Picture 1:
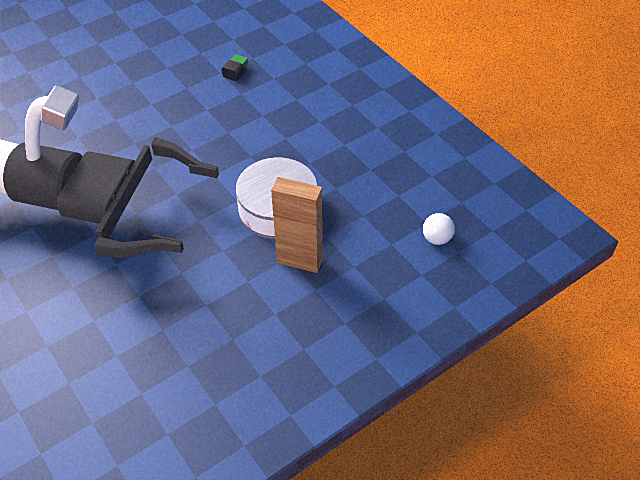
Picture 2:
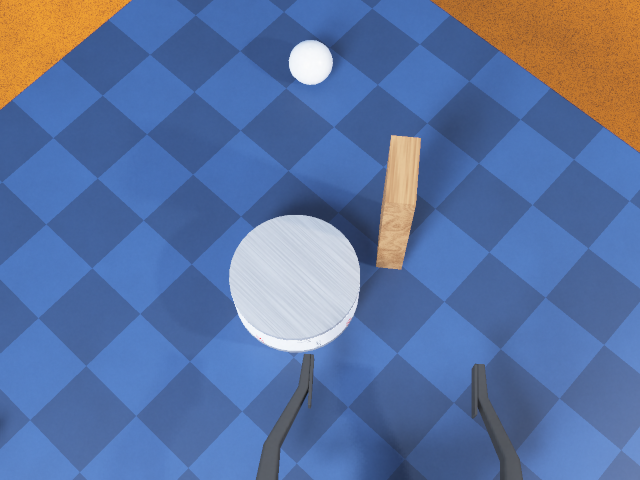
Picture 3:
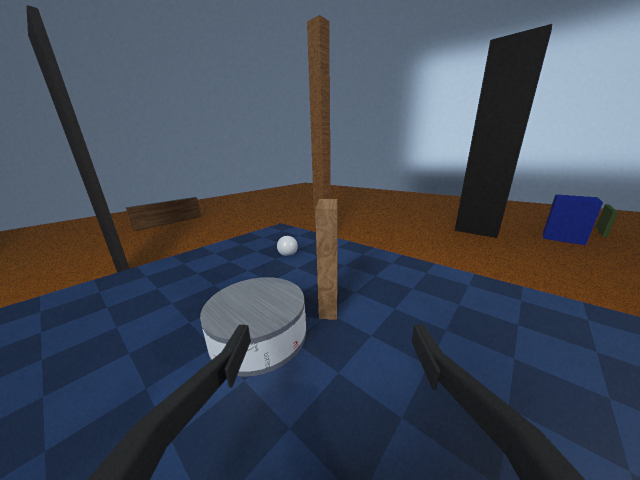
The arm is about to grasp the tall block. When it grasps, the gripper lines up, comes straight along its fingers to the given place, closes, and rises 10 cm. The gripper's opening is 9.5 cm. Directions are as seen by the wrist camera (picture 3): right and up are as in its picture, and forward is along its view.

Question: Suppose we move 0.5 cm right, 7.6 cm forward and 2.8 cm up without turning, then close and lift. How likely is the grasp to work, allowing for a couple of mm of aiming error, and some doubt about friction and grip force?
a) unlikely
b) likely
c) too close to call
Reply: c
